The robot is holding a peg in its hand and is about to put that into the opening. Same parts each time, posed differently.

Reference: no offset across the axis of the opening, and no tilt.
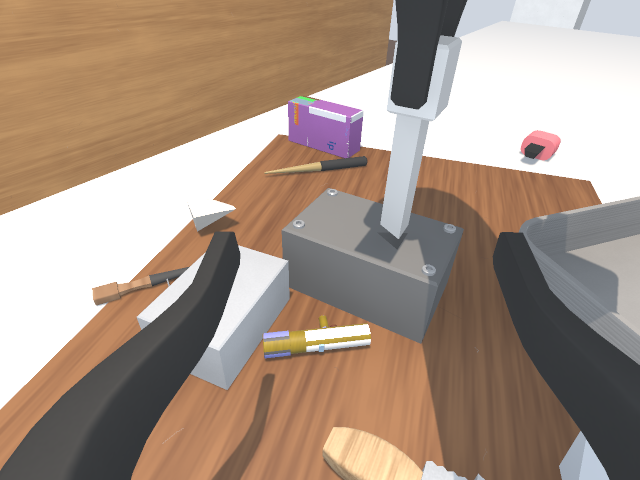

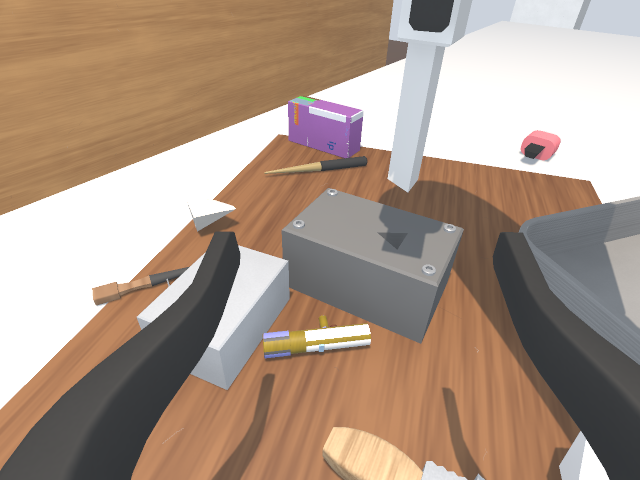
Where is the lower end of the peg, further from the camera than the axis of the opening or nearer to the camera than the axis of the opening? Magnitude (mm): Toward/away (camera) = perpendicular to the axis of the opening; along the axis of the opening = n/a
Further, 0.1 mm
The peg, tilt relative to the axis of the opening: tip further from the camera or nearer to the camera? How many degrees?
Nearer, 0.4°
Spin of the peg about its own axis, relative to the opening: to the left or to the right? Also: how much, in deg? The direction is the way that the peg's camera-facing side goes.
0.0°
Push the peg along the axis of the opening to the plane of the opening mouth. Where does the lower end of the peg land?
(394, 238)

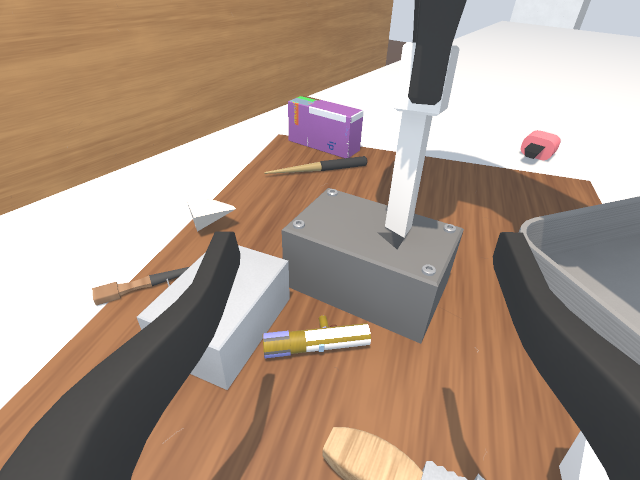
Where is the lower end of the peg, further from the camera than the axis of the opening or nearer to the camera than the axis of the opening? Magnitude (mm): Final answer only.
Further, 4.8 mm
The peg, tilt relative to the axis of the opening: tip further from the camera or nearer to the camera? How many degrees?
Nearer, 9.5°
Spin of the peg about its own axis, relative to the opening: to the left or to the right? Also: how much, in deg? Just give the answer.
Right, 2.3°
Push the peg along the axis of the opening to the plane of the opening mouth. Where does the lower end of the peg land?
(399, 232)

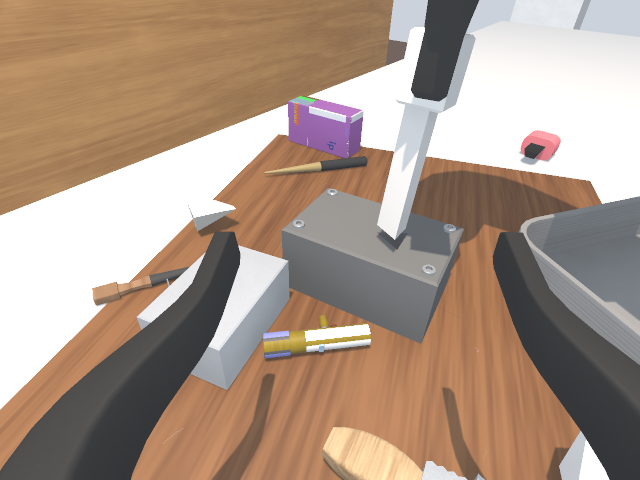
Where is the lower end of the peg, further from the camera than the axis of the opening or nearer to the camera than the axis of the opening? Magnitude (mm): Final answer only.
Nearer, 5.1 mm
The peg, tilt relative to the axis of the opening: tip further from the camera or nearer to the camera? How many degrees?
Nearer, 6.4°
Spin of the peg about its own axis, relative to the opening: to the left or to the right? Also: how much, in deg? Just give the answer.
Left, 2.8°
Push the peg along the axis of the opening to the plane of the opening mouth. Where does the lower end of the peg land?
(390, 244)

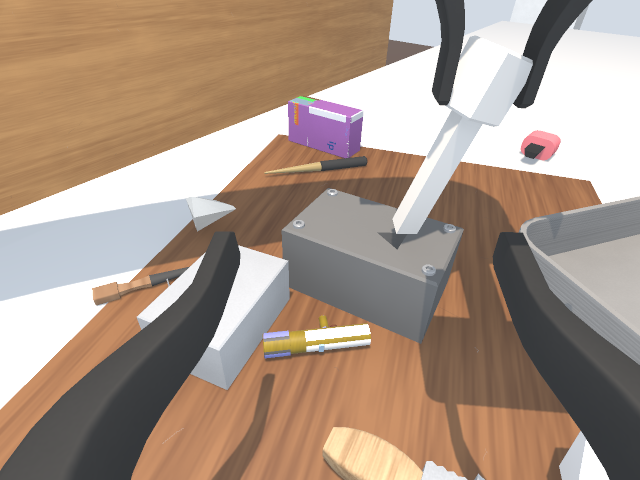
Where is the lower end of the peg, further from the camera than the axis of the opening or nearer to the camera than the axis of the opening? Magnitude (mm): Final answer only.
Nearer, 0.6 mm
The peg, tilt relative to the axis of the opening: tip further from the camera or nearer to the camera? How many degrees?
Nearer, 8.4°
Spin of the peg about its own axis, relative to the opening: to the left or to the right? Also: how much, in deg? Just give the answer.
Left, 33.0°
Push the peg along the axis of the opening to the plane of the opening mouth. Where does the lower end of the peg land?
(399, 240)

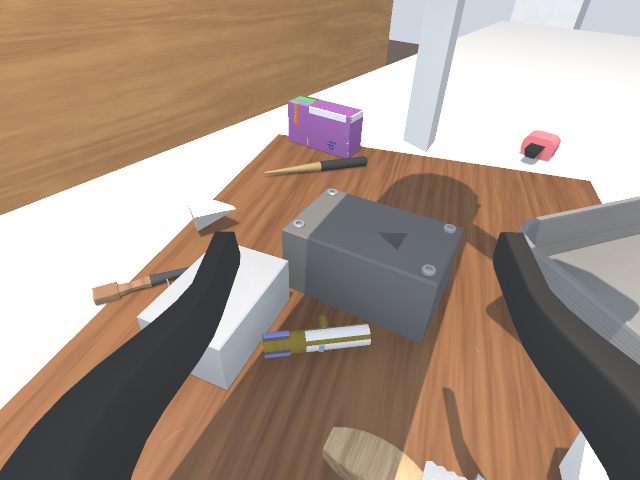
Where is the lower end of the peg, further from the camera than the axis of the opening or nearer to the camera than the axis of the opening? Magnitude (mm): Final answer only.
Further, 4.1 mm
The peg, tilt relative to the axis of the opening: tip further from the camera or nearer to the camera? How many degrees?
0.0°
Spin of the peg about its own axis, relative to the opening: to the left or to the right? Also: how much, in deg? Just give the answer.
Right, 1.6°
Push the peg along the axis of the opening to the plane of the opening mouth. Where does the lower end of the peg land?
(403, 234)
